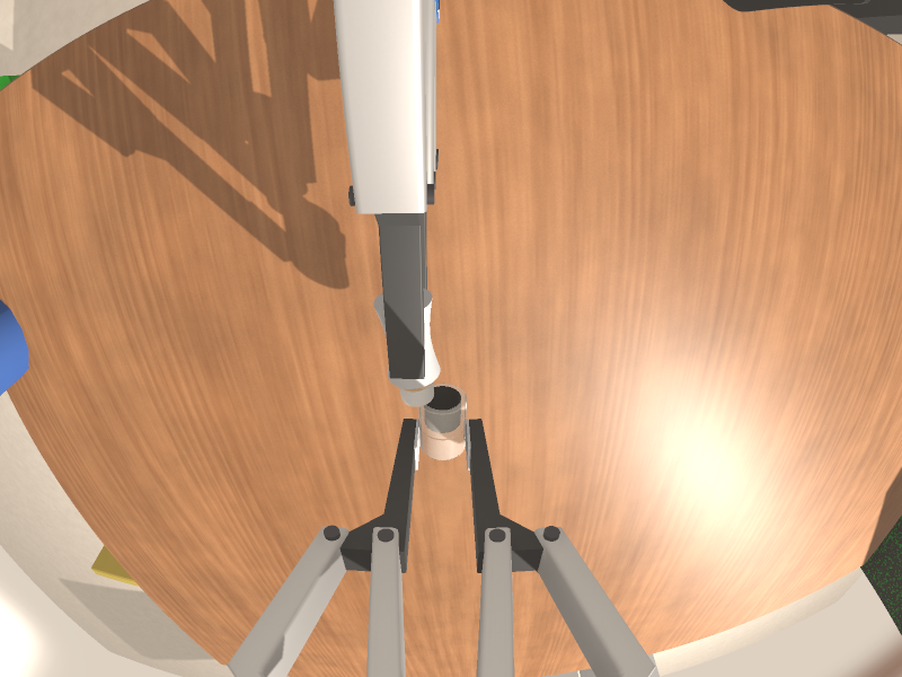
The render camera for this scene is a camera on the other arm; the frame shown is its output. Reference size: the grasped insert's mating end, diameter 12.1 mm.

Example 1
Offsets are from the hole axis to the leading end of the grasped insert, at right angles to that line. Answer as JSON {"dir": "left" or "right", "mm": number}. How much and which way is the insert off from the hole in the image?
{"dir": "left", "mm": 9}
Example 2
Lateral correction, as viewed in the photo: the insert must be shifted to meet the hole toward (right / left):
Right
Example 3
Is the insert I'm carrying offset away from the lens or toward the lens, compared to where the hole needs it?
It's offset toward the lens.
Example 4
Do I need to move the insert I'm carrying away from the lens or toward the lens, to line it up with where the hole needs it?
I need to move it away from the lens.
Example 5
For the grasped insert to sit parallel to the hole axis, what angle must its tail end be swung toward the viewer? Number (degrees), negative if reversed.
-2.3
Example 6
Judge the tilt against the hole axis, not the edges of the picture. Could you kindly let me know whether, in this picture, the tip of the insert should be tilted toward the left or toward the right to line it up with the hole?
The tip should be tilted toward the left.
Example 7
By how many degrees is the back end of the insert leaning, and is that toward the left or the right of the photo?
4.7°, toward the left.
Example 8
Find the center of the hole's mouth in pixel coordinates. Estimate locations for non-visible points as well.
(442, 397)
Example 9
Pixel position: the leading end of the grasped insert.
(417, 395)
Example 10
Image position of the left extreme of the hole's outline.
(423, 398)
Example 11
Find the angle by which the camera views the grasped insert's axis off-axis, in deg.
48.1°
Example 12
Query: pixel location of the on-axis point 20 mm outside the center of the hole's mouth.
(442, 352)
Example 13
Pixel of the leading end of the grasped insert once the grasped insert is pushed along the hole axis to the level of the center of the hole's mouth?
(418, 400)
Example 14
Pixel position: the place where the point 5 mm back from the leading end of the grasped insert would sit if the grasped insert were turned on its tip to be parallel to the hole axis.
(417, 385)
